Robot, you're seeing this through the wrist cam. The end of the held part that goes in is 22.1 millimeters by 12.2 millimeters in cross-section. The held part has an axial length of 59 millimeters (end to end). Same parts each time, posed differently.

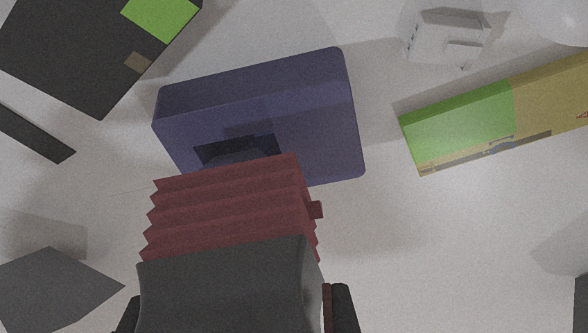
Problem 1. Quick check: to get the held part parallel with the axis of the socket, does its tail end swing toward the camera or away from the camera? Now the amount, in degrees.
0°
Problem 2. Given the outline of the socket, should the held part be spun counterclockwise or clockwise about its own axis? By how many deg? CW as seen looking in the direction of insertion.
0°
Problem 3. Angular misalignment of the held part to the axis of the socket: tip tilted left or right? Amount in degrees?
0°
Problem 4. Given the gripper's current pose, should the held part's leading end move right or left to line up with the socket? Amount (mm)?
0.1 mm right
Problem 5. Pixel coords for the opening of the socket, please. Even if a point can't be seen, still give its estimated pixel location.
(239, 154)

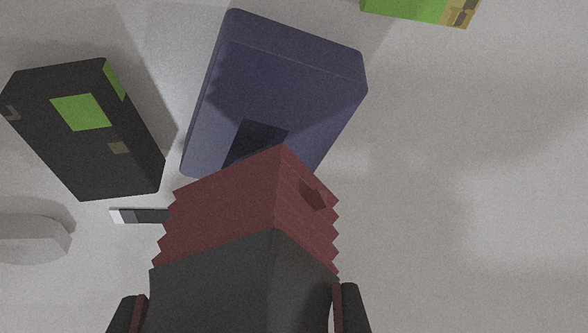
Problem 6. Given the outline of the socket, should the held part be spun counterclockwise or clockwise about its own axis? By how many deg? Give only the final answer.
33° counterclockwise
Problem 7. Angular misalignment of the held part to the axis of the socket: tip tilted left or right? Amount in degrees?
4° right
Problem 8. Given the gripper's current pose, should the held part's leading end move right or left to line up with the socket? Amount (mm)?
2.2 mm left
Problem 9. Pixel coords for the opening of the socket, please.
(253, 150)

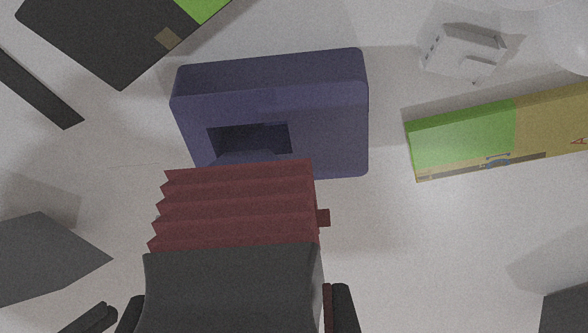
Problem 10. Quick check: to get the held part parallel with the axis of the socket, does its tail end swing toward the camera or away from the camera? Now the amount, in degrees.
0°
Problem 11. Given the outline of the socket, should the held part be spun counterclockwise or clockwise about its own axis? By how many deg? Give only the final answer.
0°
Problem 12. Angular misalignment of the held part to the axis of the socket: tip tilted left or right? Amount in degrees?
0°
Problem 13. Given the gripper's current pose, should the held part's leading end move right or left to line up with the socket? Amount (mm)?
0.0 mm
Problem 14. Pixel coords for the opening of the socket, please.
(250, 141)

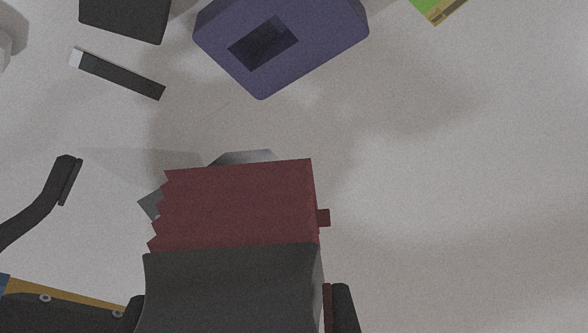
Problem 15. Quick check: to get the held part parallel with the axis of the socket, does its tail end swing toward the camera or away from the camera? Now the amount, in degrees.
0°
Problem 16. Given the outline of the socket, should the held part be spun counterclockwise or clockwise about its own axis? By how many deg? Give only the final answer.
30° counterclockwise
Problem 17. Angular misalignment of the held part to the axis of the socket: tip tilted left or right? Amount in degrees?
0°
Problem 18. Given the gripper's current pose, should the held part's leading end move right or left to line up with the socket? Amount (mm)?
1.7 mm right
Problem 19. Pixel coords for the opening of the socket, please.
(262, 44)

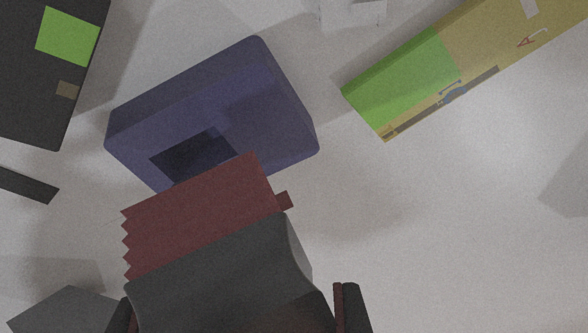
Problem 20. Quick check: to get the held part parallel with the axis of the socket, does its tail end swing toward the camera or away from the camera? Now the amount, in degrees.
7° away
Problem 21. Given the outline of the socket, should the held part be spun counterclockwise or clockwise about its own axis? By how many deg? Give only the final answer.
10° counterclockwise
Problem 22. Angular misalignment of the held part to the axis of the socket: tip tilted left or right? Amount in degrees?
9° left
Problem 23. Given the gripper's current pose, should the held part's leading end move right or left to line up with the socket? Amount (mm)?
1.7 mm left
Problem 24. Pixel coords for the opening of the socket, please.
(193, 156)

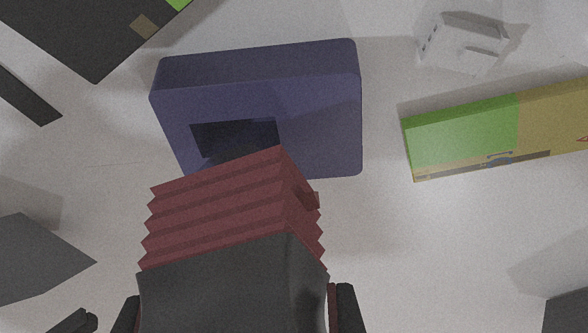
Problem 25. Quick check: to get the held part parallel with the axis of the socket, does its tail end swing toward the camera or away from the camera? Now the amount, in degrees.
2° toward
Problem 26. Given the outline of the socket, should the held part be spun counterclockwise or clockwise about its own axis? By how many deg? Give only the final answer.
16° clockwise
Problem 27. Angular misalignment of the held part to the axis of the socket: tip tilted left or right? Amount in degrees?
4° left
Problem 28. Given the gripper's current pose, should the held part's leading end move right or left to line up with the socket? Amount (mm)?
0.8 mm left
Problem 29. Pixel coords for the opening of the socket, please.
(236, 138)
